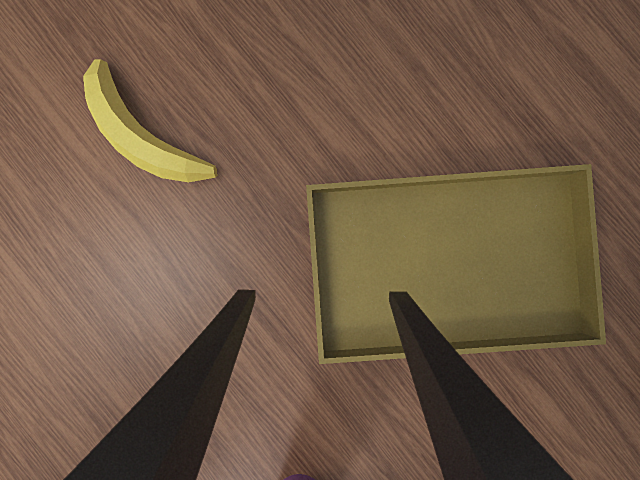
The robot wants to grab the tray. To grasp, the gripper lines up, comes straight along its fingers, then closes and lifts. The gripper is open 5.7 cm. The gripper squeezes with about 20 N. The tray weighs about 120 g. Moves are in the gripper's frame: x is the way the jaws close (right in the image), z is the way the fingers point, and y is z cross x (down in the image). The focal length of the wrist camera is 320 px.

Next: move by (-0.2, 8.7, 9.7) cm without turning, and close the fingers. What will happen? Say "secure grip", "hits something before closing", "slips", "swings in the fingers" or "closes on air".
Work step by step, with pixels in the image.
Open fingertips: (284, 330) and (355, 331)
Their height above the table: 0.8 cm
Way in: clear.
The fingers overlap it by 1.3 cm from their tips.
Width at the pads: 0.4 cm
Once gripped, the pads press on it head-on.
Weight: about 120 g
Center of mass: (447, 262)
The pads can hold that.
Answer: secure grip
